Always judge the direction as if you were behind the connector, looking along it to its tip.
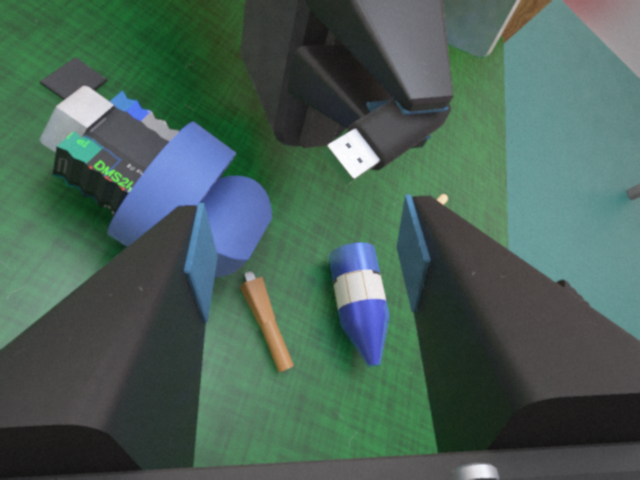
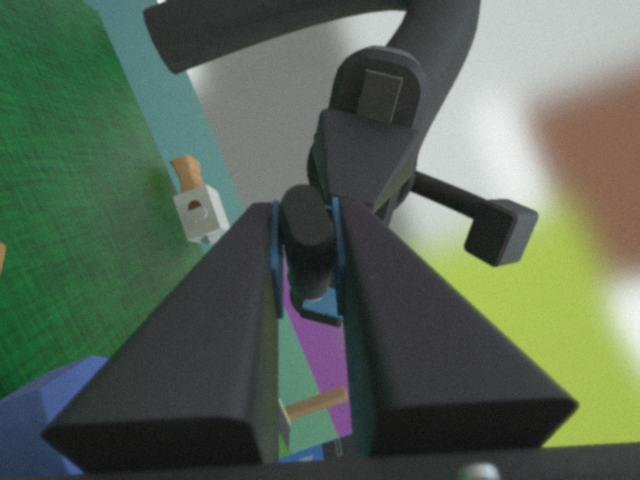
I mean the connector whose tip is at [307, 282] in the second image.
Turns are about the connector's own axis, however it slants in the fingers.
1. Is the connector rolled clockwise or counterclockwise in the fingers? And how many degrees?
Counterclockwise, 16°
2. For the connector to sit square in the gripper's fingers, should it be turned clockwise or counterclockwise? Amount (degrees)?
Clockwise, 16°
